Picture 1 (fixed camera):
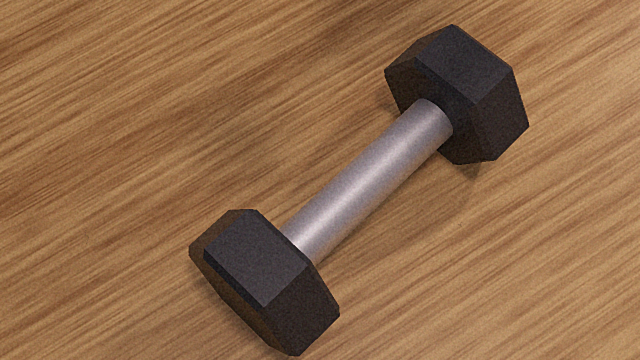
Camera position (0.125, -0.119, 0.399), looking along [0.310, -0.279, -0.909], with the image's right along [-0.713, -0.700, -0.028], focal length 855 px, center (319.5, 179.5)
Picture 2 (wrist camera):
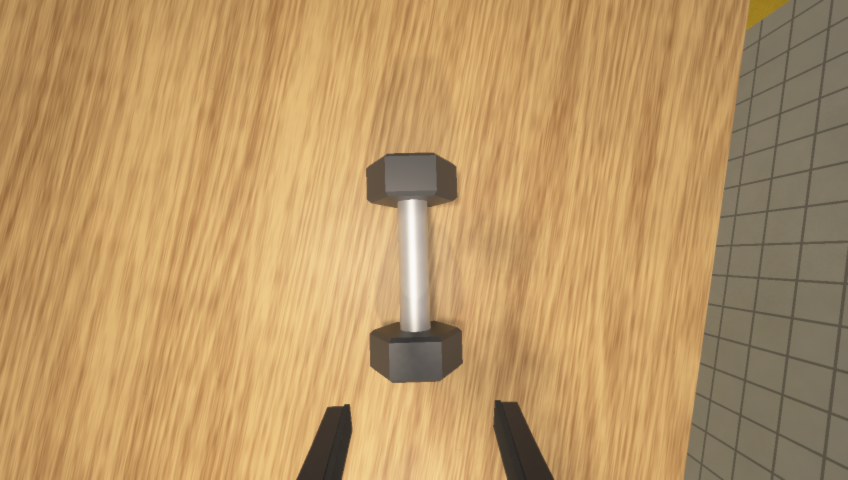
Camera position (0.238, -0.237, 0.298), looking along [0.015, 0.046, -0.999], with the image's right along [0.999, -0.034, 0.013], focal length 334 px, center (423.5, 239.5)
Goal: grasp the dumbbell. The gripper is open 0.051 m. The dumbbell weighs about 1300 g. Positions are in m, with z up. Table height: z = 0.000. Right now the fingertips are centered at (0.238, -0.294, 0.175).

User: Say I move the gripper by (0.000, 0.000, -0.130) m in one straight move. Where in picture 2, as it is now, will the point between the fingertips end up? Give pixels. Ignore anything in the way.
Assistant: (421, 332)

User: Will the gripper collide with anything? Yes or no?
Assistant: Yes

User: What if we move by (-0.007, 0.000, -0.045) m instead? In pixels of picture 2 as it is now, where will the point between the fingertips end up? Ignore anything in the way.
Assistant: (408, 372)

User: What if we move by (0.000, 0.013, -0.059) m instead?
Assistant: (420, 337)

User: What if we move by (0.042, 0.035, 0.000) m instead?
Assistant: (533, 311)

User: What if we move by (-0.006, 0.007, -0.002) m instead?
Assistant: (406, 393)
